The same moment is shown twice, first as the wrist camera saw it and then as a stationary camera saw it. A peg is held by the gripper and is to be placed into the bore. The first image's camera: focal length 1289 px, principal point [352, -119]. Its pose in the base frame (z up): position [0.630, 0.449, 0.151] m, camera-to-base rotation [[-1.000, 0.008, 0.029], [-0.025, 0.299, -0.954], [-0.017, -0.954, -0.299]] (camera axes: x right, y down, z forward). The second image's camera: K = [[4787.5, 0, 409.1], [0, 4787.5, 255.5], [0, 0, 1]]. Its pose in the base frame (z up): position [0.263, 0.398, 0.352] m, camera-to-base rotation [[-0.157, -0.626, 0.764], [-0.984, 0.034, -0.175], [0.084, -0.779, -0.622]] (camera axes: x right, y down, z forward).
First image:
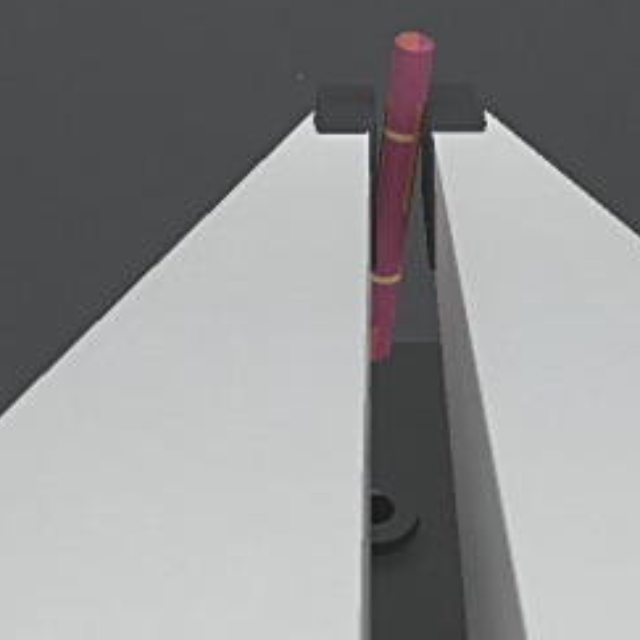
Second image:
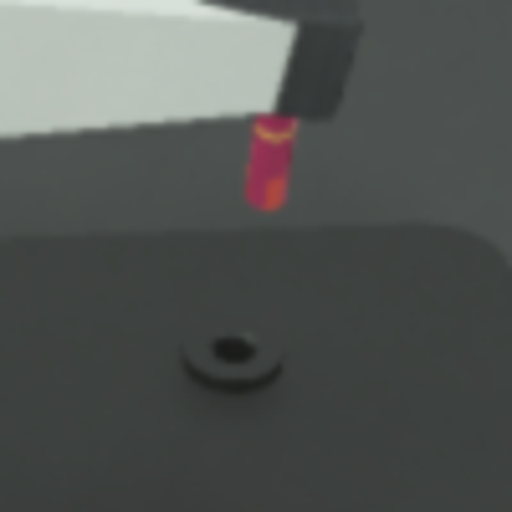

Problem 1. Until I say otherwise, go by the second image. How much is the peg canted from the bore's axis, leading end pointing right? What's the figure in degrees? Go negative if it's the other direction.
-2
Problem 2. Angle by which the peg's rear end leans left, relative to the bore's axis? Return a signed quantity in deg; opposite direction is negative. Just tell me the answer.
-2
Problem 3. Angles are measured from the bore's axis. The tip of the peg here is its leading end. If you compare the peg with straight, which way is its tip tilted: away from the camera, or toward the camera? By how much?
Away from the camera, 7 degrees
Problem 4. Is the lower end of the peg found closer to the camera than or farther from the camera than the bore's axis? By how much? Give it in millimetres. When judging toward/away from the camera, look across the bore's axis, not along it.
farther, 1 mm
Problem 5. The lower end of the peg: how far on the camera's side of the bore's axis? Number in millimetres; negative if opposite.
-1
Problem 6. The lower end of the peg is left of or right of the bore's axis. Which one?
right
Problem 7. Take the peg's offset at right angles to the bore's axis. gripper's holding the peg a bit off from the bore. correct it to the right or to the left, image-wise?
to the left
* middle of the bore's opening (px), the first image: [373, 507]
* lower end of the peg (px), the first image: [370, 352]
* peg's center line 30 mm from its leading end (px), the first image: [405, 107]
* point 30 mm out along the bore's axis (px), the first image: [370, 278]
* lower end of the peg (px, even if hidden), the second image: [265, 198]
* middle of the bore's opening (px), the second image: [233, 347]
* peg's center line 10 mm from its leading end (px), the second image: [275, 126]
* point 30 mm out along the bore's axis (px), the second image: [252, 112]
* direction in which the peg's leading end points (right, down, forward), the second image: [-0.12, 0.69, 0.71]
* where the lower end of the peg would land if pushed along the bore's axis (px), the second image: [253, 346]
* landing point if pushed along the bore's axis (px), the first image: [372, 493]
